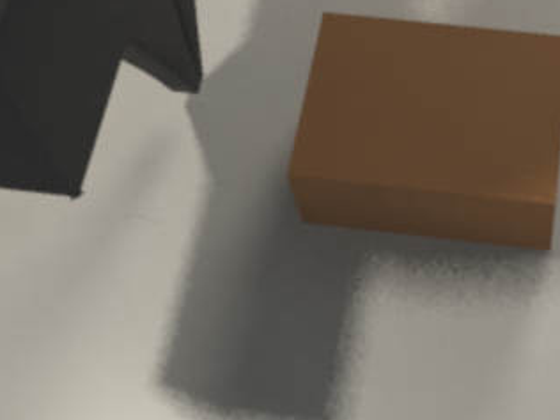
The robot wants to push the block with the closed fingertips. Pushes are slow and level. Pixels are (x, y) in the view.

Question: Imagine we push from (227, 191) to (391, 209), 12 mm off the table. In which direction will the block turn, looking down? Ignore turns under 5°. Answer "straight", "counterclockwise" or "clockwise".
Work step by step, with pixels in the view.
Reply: In the view, it goes mostly right.
The center of mass is at (436, 130). Projected to the push's height, it's at (436, 135).
The push's line passes below the center of mass.
Pushing right, below the center of mass, turns it counterclockwise.
Answer: counterclockwise
